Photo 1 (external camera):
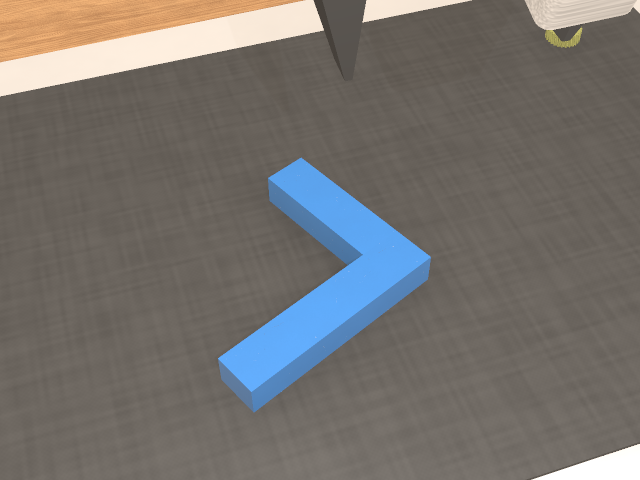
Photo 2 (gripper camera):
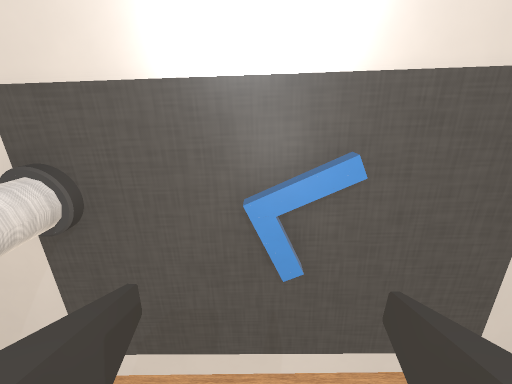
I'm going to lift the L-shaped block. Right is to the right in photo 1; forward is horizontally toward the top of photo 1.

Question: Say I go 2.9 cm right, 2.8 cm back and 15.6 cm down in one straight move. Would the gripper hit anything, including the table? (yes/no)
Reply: no
